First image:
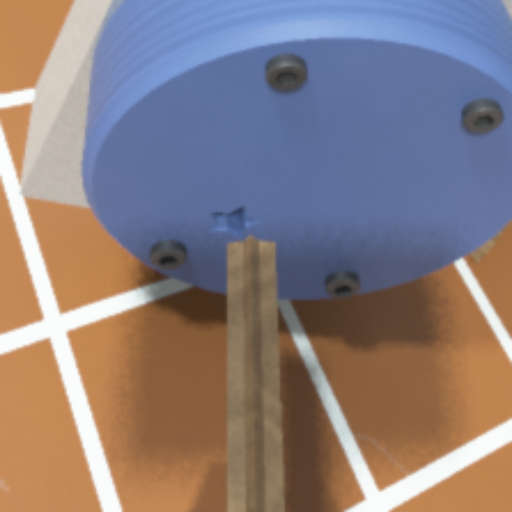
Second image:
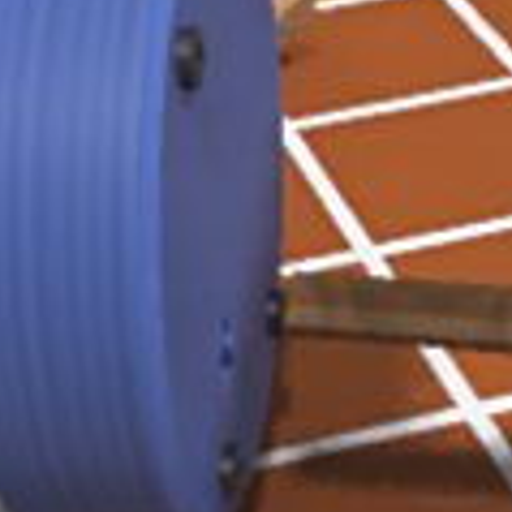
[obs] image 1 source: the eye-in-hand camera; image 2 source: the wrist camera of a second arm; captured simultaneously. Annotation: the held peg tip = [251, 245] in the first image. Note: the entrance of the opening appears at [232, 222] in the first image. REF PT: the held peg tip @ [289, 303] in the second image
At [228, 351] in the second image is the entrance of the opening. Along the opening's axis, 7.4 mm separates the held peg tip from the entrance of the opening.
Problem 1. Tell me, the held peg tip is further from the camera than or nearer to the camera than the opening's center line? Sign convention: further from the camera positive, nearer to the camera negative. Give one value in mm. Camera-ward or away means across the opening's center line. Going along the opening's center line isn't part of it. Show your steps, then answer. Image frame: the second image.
The second image: leading end at [289, 303], opening at [228, 351]
The first image: leading end at [251, 245], opening at [232, 222]
Let g be the gap along the axis, d the offset away from the second image's camera, and s the offset downward in the second image
s ≈ -5.6 mm
In the second image it looks 6.6 mm out along the axis: 0.98 g + 0.19 d = 6.6
In the first image it looks 2.8 mm across the axis (right is positive): 0.56 d - 0.83 s = 2.8
Solving: g = 7.4 mm, d = -3.3 mm
So: -3.3
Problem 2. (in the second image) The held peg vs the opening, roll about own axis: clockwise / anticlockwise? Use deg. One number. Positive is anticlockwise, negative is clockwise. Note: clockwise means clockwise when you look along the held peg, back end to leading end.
+22
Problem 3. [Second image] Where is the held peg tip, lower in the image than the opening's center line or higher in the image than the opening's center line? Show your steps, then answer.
Leading end at [289, 303], opening at [228, 351]
Gap along the axis ≈ 7.4 mm
Pushed straight in, it lands at [223, 301]
Its miss has a component of 50.2 px toward the top of the picture
Scale that way ≈ 8.95 px/mm
Offset = 50.2 / 8.95 = 5.6 mm
So: Higher
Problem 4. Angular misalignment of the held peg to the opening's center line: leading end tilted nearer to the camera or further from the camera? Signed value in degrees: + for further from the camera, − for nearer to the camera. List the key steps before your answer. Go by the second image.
If it were straight, the held peg would be seen about 81° from end-on
It's seen about 82° from end-on
Its back end leans 82 - 81 = 1° further from the camera, so its leading end points nearer to the camera
So: -1
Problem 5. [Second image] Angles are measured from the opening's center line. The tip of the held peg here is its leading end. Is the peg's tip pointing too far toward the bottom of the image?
No
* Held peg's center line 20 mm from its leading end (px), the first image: [253, 387]
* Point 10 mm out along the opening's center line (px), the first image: [234, 282]
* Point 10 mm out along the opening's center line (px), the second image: [315, 354]
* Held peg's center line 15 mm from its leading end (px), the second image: [424, 313]
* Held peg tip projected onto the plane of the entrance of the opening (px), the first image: [249, 201]
